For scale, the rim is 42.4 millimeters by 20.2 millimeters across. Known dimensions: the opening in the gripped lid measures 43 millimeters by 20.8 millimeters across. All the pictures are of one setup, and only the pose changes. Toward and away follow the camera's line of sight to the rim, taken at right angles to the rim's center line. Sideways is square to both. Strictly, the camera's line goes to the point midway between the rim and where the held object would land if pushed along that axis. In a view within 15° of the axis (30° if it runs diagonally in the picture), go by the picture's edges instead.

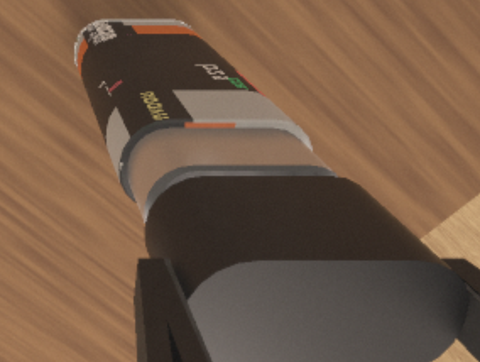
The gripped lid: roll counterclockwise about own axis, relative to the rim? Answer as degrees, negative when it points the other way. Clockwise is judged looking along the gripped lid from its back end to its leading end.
0
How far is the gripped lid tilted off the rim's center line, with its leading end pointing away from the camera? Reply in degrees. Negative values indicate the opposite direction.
0
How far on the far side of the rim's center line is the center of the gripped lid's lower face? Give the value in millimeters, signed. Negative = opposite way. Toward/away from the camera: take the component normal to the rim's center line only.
0
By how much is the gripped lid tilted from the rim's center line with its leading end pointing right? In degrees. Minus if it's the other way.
0
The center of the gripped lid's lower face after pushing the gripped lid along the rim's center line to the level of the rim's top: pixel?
[244, 208]

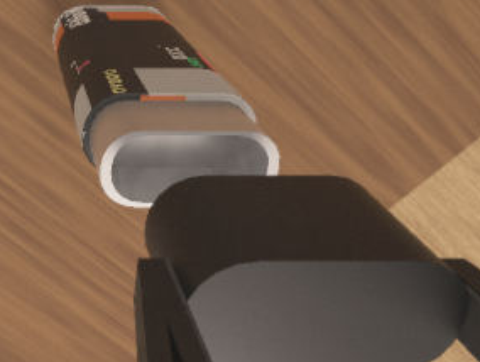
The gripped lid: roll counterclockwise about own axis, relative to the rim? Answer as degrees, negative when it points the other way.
0
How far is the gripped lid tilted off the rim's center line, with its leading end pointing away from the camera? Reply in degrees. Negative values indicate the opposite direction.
0
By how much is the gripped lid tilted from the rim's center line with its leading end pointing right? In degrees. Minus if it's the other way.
0
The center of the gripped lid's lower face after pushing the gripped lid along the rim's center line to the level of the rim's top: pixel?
[217, 168]

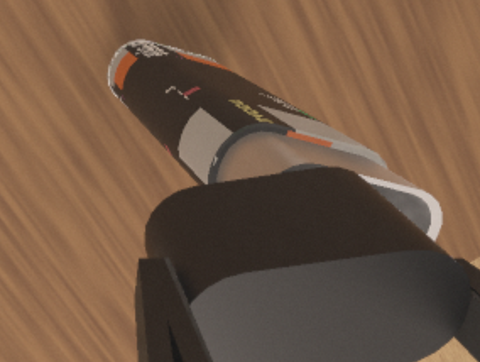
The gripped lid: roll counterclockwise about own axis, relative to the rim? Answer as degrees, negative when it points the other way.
26
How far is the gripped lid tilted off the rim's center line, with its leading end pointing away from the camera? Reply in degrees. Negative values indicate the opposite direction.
1
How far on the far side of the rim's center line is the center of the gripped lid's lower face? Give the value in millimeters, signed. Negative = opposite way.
-18
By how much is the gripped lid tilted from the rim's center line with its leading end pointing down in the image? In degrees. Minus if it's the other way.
-6
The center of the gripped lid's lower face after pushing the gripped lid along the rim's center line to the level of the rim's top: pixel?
[248, 217]

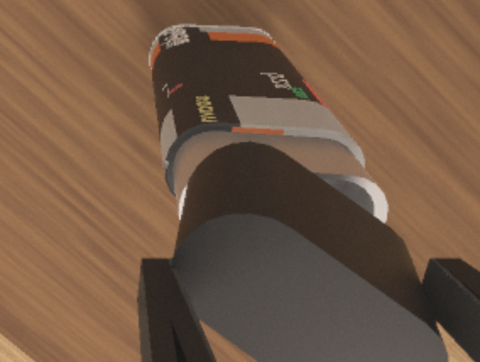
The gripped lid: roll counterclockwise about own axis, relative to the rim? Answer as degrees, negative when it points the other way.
-31
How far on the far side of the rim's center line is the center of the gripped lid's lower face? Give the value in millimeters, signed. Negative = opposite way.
-2
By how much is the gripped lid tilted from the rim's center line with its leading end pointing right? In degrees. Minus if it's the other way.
9
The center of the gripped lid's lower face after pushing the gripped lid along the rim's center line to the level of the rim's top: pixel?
[282, 203]

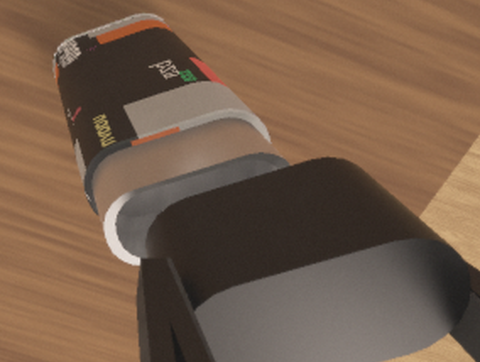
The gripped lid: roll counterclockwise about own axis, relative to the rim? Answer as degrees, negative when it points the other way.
0
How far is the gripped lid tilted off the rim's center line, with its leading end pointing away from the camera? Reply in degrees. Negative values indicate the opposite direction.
0
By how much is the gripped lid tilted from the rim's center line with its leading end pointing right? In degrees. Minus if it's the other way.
0
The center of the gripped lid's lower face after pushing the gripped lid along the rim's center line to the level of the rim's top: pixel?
[239, 201]

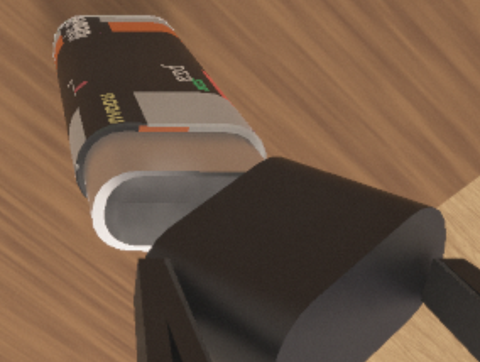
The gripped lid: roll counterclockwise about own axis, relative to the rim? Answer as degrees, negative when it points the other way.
18
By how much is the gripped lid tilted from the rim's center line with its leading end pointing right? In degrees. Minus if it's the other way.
-31
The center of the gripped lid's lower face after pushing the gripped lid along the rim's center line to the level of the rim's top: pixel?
[205, 207]

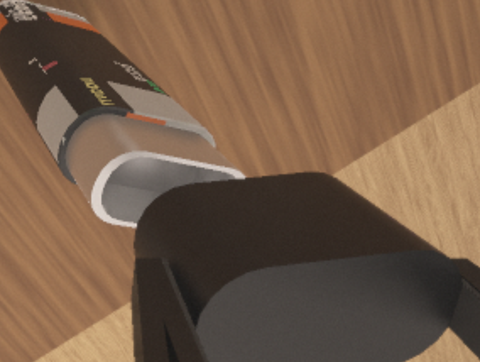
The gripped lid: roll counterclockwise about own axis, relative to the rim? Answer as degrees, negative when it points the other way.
19
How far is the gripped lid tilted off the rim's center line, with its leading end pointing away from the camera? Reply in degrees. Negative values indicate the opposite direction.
7
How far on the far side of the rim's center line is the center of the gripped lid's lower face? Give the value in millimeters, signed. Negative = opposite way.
-5
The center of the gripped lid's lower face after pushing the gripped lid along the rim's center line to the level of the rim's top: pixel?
[184, 166]

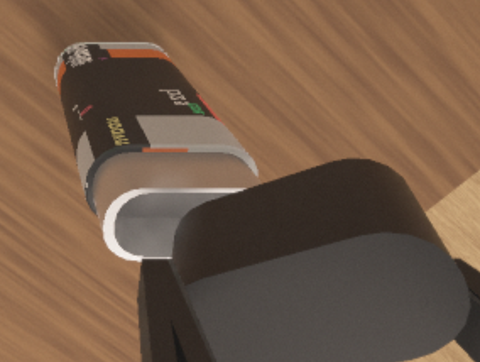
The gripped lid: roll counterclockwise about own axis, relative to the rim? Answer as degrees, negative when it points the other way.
29
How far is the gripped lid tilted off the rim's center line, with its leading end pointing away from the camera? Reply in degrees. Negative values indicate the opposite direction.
12
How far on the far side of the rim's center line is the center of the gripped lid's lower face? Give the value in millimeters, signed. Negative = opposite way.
-3
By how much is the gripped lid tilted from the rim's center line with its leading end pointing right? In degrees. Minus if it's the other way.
13
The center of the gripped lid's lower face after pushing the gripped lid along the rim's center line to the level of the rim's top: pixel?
[248, 179]
